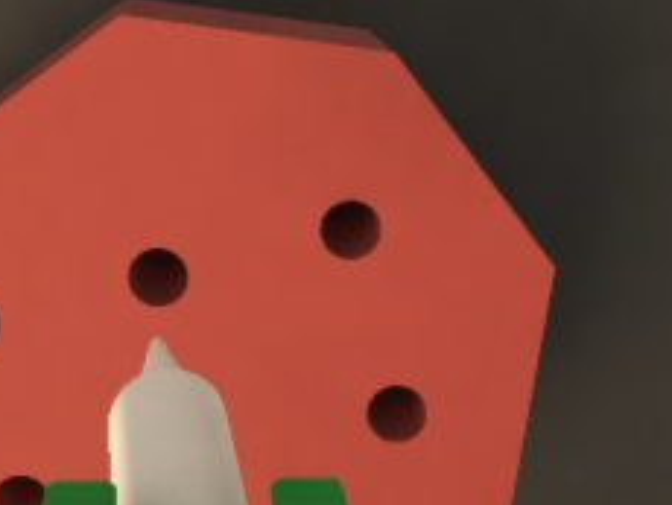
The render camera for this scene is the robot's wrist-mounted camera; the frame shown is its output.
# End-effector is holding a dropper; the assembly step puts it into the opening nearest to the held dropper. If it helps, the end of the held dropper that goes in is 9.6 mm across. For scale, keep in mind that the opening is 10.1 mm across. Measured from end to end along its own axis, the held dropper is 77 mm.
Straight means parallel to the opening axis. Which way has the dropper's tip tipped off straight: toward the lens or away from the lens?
Toward the lens, by 4°.

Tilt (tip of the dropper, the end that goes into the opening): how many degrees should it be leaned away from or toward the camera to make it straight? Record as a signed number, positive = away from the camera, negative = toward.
4°

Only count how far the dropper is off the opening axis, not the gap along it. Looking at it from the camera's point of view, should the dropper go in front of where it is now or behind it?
front

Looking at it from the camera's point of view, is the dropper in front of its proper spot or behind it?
behind
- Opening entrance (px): (158, 277)
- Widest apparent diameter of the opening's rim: 61 px
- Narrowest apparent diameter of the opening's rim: 58 px
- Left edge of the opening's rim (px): (127, 276)
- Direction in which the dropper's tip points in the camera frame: [-0.05, -0.20, 0.98]
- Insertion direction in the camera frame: [0.03, -0.13, 0.99]
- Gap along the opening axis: 22.6 mm
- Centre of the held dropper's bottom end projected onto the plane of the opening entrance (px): (159, 293)
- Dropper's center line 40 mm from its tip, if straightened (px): (151, 468)
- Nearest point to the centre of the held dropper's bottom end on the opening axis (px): (155, 325)
